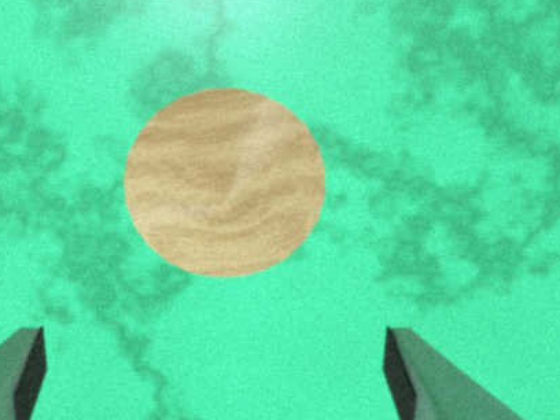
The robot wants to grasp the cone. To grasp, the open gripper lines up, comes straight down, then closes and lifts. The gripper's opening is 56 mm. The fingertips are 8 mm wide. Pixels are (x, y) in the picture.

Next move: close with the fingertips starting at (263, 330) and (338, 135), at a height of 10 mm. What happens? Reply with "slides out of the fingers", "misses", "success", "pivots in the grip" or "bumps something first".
misses
